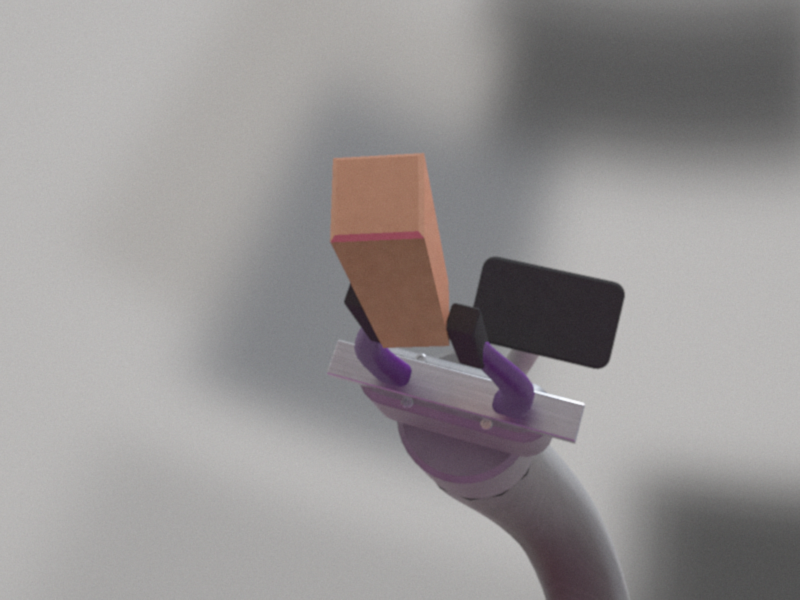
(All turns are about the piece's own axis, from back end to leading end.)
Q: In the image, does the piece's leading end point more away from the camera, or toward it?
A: toward
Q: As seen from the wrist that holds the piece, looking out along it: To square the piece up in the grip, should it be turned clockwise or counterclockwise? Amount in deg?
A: counterclockwise, 17°
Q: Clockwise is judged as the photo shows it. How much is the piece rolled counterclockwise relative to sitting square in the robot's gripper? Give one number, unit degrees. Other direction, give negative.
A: 17
